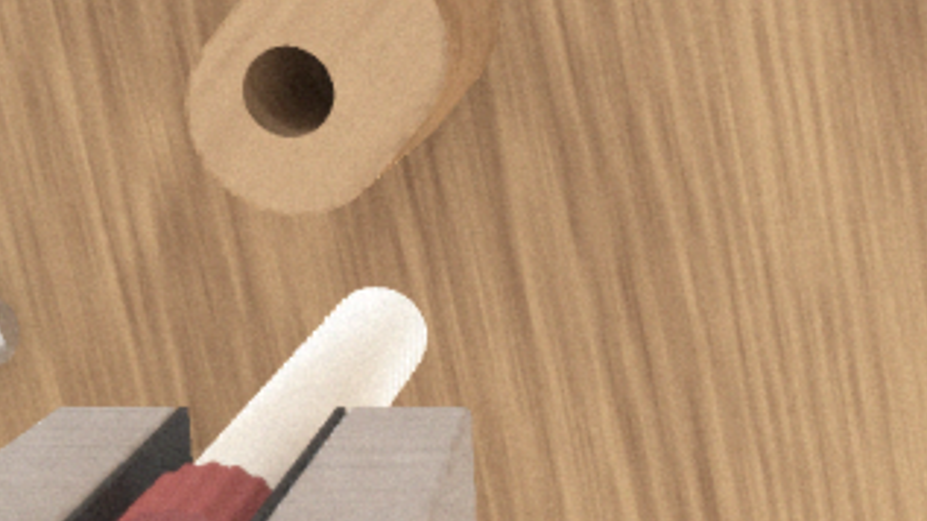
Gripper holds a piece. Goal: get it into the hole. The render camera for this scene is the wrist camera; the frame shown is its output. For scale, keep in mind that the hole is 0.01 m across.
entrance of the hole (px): [288, 91]
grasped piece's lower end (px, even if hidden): [380, 332]
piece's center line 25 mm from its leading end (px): [322, 405]
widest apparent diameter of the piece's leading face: 89 px
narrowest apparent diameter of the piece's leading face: 83 px
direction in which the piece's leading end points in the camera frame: [0.00, -0.24, 0.97]
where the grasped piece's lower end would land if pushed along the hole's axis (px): [435, 267]
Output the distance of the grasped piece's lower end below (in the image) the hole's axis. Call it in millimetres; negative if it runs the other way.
19.5
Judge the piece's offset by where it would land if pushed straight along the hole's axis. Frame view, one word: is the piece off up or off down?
down
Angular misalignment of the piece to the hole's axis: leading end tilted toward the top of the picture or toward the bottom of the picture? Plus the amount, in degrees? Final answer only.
1 degree up
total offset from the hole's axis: 24.7 mm
